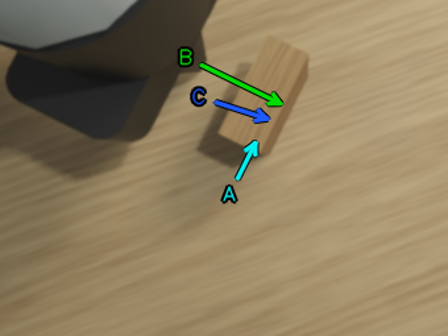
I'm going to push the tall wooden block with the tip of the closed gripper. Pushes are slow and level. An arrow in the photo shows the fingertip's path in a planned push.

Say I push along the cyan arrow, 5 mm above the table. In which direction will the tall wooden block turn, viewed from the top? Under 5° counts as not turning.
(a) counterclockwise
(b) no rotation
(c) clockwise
b
